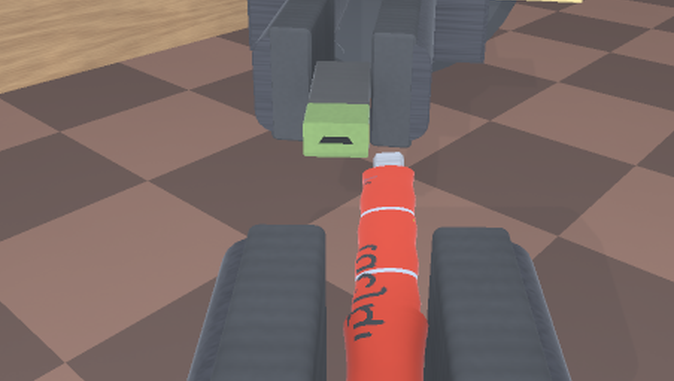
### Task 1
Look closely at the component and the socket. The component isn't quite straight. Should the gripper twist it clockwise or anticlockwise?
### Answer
clockwise
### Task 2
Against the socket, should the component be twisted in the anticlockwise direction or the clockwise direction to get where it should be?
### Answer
clockwise
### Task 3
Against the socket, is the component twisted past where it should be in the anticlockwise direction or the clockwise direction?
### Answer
anticlockwise
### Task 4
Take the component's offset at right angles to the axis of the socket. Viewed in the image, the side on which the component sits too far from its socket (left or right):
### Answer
Right
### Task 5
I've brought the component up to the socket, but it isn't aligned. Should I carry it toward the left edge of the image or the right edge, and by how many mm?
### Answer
The left edge, 7.4 mm
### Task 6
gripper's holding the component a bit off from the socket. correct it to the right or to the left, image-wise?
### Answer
to the left
